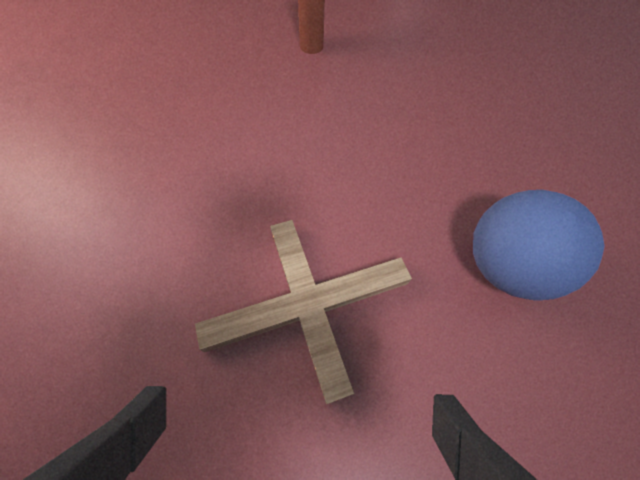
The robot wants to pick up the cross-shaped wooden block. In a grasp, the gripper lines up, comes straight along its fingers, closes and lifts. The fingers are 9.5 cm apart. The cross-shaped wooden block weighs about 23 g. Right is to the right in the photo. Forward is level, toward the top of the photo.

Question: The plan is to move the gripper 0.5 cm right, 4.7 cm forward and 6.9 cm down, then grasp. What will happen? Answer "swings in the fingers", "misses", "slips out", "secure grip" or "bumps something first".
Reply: bumps something first

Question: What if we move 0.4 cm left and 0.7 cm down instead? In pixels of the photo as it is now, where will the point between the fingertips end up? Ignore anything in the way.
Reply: [290, 411]
